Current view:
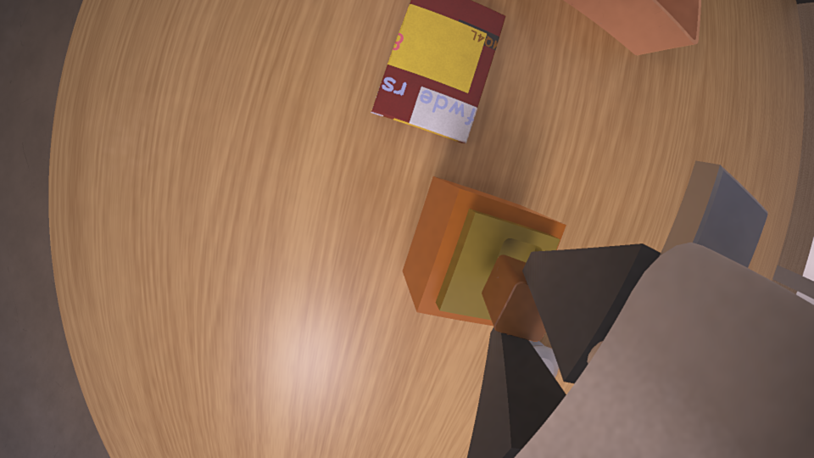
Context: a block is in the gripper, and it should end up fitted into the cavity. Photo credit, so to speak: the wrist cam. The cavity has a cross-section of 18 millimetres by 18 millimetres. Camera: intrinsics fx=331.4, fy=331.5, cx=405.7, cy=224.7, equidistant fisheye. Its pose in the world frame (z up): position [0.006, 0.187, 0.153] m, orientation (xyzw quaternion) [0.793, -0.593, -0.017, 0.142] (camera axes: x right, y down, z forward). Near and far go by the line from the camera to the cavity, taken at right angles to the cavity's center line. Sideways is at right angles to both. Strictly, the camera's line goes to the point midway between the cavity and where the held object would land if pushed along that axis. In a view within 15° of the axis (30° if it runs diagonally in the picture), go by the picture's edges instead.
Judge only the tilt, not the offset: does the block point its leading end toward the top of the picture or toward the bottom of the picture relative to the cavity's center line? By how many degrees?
6.9 degrees up

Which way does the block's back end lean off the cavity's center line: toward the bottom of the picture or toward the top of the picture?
Down

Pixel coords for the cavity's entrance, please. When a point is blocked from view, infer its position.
(517, 264)

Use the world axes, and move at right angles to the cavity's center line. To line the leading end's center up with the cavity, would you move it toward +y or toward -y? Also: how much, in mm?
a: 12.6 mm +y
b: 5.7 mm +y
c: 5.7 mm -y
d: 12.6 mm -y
c

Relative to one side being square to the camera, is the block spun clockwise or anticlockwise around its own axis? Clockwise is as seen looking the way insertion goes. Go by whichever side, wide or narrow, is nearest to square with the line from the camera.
Anticlockwise

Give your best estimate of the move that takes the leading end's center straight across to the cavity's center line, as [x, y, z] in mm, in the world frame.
[4.2, -5.7, 0.0]

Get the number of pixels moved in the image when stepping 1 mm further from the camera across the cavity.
2.2

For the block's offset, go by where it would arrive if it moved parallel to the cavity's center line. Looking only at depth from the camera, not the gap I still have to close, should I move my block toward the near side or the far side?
Toward the far side.

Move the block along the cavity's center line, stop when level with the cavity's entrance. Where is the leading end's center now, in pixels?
(500, 271)

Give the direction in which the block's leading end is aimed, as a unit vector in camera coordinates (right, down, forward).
[0.04, -0.25, 0.97]

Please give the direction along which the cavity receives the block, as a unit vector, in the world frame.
[0.00, 0.00, -1.00]

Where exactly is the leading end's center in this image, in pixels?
(510, 281)

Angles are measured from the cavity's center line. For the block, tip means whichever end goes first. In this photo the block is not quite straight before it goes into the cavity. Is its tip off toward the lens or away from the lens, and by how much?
Away from the lens, 8.0°

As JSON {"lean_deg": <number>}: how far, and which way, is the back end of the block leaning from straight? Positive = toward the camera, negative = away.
{"lean_deg": 8.0}

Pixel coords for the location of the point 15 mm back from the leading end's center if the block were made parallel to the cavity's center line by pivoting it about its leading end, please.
(530, 301)

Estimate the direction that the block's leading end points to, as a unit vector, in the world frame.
[0.06, -0.17, -0.98]

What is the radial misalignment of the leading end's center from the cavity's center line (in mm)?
7.1
